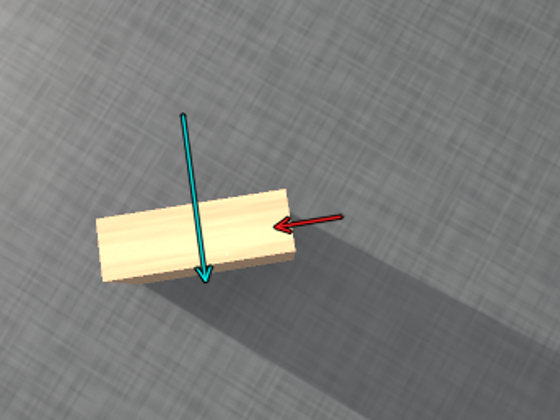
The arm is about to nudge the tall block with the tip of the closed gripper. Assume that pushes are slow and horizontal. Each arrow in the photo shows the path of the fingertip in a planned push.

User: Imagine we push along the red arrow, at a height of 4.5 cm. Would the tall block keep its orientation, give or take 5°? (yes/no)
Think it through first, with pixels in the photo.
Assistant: The push goes from (340, 216) to (276, 227).
In the photo, it goes mostly left.
The center of mass is at (205, 241). Projected to the push's height, it's at (201, 239).
The push's line passes through the center of mass.
Pushing left, through the center of mass, slides it with almost no turn.
Answer: yes
